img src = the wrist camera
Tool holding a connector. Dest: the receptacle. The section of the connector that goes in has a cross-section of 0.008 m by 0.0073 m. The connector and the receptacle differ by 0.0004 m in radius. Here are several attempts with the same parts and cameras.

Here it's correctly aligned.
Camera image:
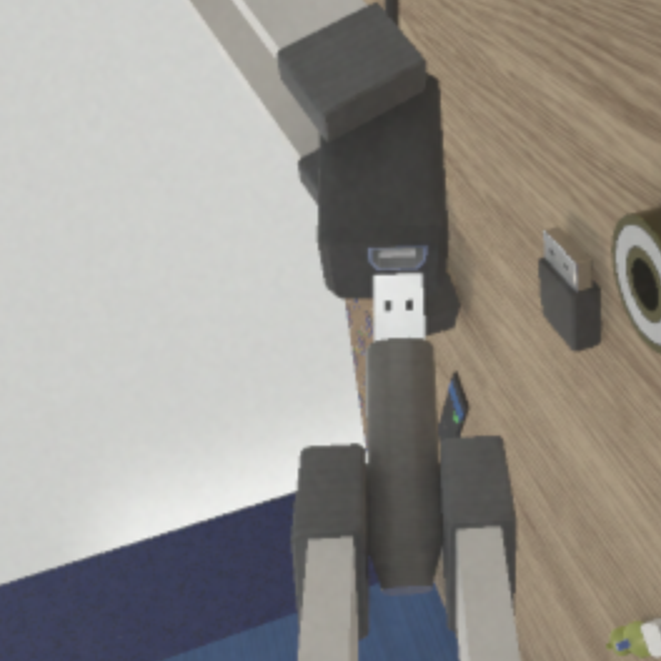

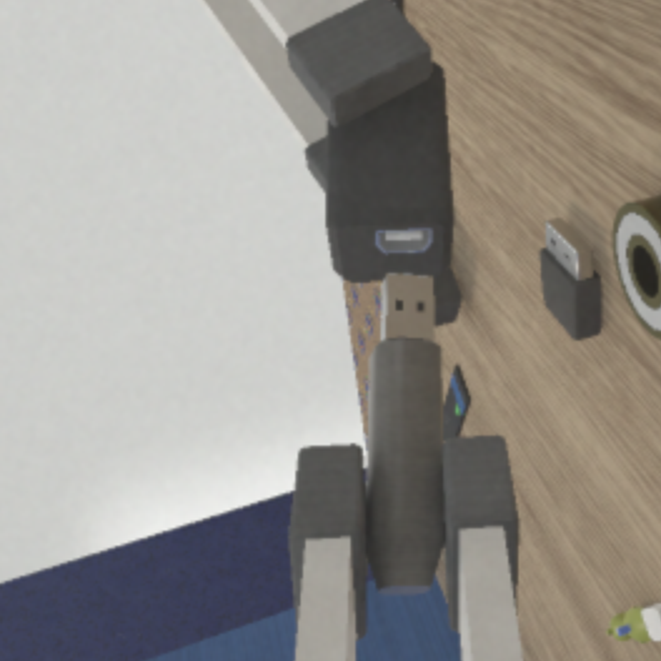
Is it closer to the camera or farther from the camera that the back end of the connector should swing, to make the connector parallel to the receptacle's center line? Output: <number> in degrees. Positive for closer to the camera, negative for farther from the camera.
-1

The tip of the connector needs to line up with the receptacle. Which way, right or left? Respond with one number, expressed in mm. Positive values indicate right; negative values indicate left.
0

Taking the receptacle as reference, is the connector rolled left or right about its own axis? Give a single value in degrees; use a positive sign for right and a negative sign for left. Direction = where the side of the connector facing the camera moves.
+12
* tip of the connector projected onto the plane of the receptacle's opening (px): x=404, y=237

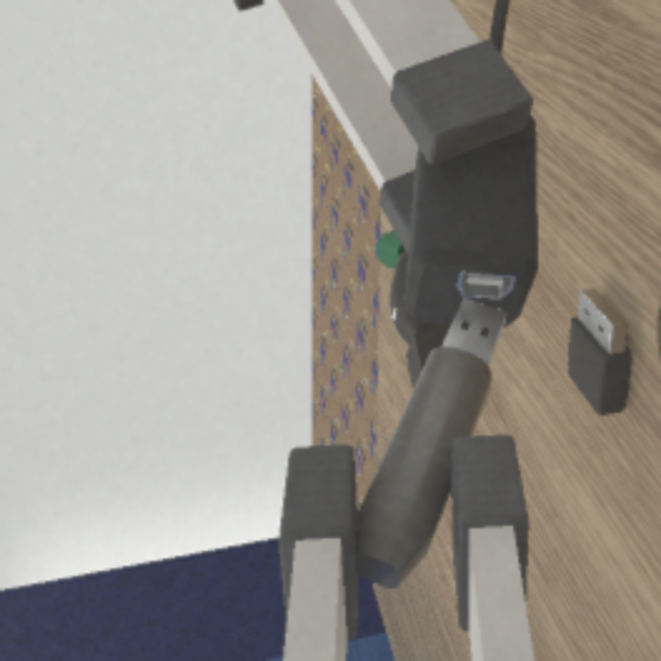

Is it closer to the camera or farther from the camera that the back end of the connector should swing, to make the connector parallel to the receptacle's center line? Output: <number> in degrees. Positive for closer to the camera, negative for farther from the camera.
-13

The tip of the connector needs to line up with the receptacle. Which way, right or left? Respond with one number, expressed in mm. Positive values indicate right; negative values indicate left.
0

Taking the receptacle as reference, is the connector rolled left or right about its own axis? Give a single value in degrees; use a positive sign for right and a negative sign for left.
-5
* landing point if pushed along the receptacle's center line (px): x=484, y=292
